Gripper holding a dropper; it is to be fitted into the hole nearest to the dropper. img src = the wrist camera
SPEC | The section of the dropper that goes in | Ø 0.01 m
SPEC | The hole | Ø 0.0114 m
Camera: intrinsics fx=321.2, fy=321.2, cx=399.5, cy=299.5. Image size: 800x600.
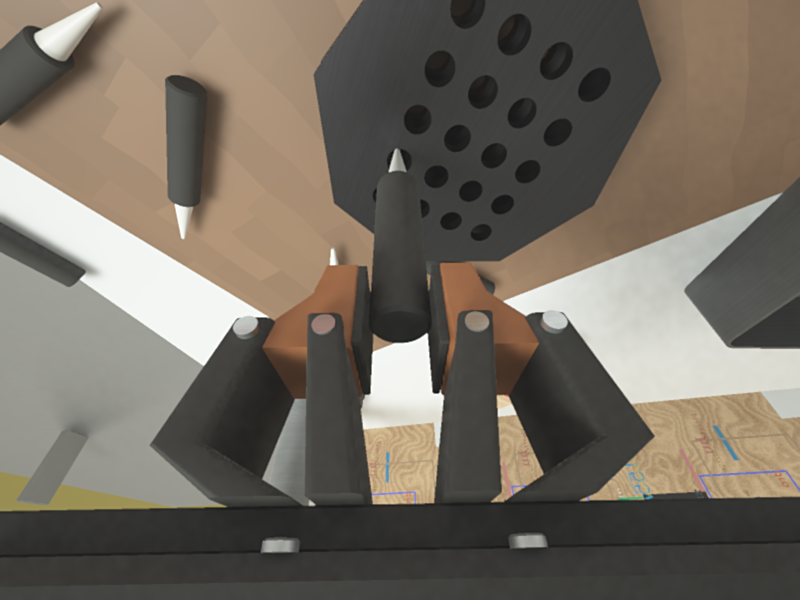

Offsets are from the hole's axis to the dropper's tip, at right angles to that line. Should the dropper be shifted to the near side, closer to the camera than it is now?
No
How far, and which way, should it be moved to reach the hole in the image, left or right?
1 mm right
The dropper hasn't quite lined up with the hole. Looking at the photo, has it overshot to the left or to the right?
It has overshot to the left.
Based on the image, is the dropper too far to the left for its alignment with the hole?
Yes
